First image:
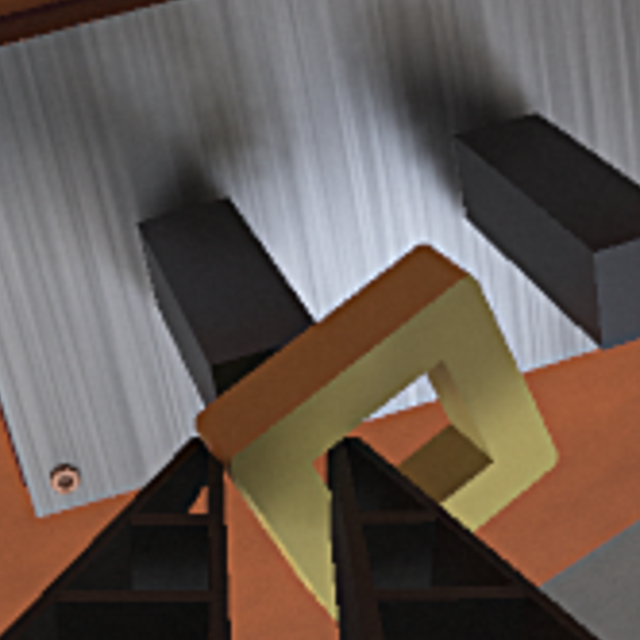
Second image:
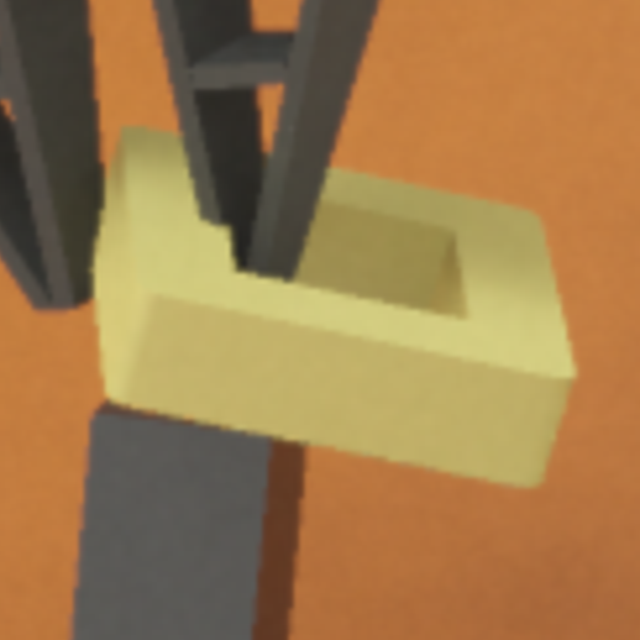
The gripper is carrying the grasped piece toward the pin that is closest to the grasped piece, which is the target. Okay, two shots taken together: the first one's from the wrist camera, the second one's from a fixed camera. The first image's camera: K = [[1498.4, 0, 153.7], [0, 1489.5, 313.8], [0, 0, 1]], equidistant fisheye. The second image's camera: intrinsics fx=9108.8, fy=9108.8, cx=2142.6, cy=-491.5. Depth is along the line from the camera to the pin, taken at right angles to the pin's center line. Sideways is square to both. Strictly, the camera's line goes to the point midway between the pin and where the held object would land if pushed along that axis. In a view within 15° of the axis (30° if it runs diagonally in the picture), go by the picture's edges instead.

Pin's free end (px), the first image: (277, 399)
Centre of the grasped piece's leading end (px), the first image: (364, 421)
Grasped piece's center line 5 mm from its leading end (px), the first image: (388, 444)
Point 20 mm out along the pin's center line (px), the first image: (330, 492)
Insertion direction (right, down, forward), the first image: [-0.19, -0.41, 0.89]
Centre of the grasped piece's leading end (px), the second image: (311, 360)
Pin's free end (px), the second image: (203, 403)
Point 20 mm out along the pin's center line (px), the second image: (229, 132)
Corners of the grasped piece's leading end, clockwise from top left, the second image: (87, 230), (506, 319), (542, 493), (104, 404)
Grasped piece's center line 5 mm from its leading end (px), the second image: (330, 297)
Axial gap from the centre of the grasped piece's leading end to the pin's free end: 5 mm
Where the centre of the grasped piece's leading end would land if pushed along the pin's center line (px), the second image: (305, 426)
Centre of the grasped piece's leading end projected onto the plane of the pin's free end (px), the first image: (351, 401)
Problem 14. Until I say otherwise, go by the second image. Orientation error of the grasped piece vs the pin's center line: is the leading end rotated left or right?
Left
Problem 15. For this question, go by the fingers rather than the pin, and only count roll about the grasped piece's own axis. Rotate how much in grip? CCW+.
-29°
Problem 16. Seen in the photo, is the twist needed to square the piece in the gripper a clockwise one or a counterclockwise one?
It's a clockwise twist.
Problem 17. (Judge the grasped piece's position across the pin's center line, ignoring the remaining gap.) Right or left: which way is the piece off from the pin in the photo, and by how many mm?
Right, 7 mm
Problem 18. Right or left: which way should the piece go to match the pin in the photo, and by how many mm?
Left, 7 mm
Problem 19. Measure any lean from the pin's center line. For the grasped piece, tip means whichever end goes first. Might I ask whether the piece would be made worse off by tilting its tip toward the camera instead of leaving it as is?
No
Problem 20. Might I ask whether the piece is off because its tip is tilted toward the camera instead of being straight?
No
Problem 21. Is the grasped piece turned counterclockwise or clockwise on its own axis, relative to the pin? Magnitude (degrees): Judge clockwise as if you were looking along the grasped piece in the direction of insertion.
18 deg counterclockwise
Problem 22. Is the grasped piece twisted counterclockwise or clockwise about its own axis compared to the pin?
Counterclockwise
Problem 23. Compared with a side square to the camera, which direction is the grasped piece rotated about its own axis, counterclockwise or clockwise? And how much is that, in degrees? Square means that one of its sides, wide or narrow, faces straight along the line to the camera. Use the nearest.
10 deg counterclockwise
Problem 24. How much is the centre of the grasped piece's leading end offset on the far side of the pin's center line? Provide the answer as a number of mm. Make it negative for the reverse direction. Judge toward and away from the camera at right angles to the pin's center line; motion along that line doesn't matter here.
-5
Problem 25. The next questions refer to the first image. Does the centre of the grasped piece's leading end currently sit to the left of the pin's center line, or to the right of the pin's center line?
Right
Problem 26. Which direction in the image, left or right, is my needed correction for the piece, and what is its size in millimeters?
Left, 7 mm
